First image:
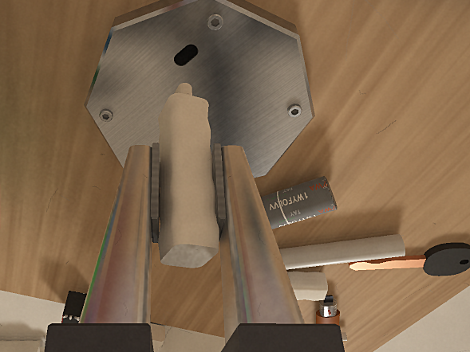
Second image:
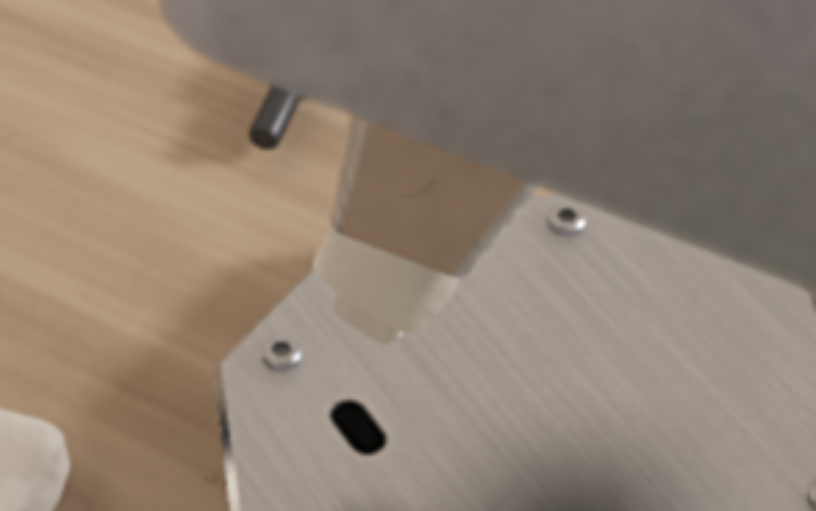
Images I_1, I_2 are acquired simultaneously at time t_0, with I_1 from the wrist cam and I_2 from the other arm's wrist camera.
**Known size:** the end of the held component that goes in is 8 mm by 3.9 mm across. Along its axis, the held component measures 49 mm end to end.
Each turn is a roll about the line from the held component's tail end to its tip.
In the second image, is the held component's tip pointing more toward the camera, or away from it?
away
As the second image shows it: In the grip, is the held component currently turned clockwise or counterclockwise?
clockwise
